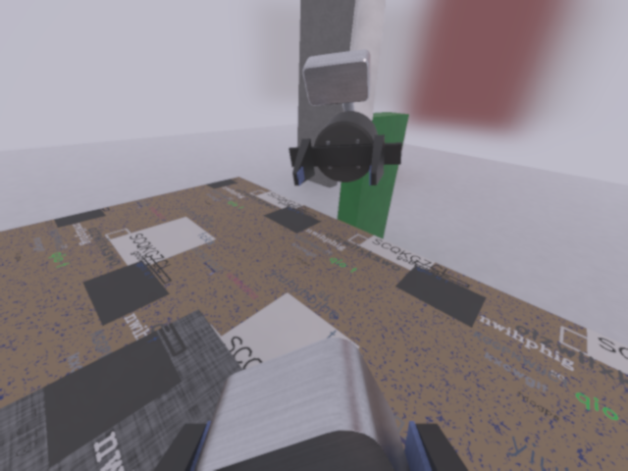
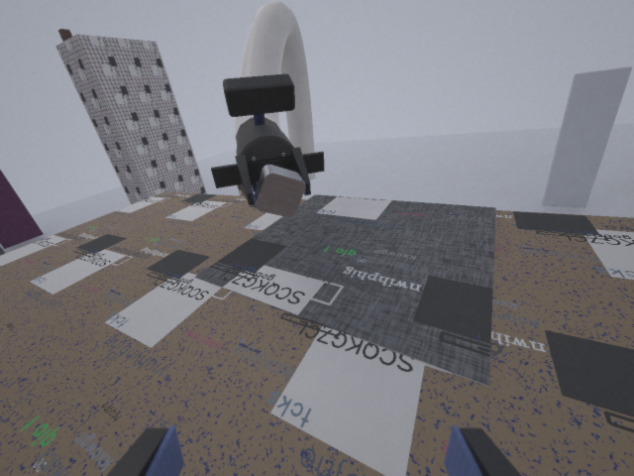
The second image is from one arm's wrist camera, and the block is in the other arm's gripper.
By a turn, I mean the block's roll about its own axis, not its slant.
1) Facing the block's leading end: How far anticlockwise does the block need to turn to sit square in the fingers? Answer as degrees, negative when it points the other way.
+26

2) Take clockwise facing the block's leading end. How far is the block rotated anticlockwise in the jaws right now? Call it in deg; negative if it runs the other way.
-26

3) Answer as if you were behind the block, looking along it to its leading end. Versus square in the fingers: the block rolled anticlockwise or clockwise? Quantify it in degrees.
26° anticlockwise
